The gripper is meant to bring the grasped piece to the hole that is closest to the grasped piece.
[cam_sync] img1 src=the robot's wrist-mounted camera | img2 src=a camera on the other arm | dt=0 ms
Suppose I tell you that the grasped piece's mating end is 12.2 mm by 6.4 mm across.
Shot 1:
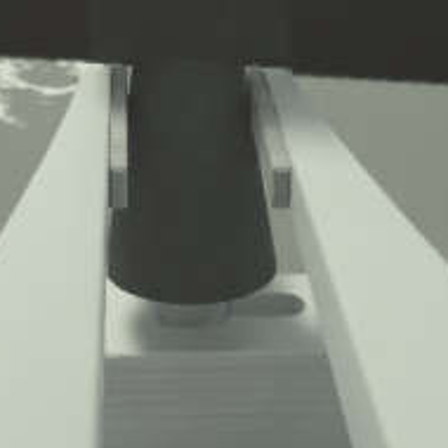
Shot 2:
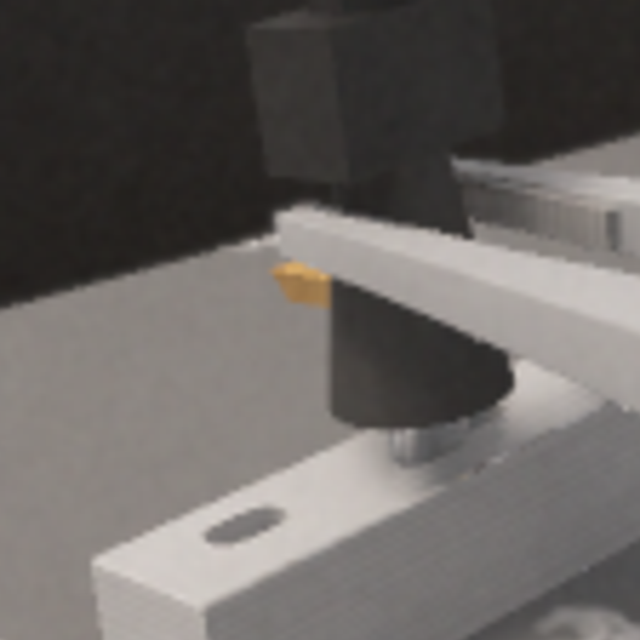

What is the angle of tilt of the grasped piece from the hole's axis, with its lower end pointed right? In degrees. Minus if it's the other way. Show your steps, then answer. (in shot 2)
Lower end at (430, 449)
50 mm back along its center line: (380, 96)
If it were straight, that would be at (395, 95)
The difference has a component of 15.1 px left
At about 7.72 px/mm, that's 15.1 / 7.72 = 2.0 mm
Its top leans asin(2.0 / 50) = 2° that way, so its lower end points right
=> 2
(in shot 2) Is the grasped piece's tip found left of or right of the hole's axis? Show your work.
Lower end at (430, 449), hole at (469, 418)
Gap along the axis ≈ 0.3 mm
Pushed straight in, it lands at (430, 452)
Its miss has a component of 41.6 px left
Scale that way ≈ 7.16 px/mm
Offset = 41.6 / 7.16 = 5.8 mm
=> Left
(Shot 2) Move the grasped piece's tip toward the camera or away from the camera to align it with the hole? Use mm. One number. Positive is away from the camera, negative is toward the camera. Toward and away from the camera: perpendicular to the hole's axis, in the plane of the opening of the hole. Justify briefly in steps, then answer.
Shot 2: lower end at (430, 449), hole at (469, 418)
Shot 1: lower end at (191, 316), hole at (265, 304)
Let g be the gap along the axis, d the offset away from shot 2's camera, and s the offset to the right in shot 2
s ≈ -5.8 mm
In shot 2 it looks -3.8 mm out along the axis: 0.93 g + 0.38 d = -3.8
In shot 1 it looks -11.2 mm across the axis (right is positive): 0.61 d + 0.79 s = -11.2
Solving: g = 0.3 mm, d = -10.8 mm
=> 10.8
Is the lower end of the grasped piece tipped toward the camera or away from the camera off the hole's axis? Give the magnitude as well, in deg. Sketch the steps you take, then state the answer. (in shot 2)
If it were straight, the grasped piece would be seen about 67° from end-on
It's seen about 68° from end-on
Its top leans 68 - 67 = 1° away from the camera, so its lower end points toward the camera
=> Toward, 1 deg
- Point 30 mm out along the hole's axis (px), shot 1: (267, 122)
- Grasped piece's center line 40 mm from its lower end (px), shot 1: (187, 62)
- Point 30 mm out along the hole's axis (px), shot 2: (450, 217)
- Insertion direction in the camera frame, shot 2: [0.12, 0.94, 0.33]
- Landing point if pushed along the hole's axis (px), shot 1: (191, 318)
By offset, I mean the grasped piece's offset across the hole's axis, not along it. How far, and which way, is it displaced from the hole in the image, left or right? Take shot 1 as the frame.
11.4 mm left
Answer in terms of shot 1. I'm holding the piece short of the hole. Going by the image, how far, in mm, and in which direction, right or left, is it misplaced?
11.4 mm, left
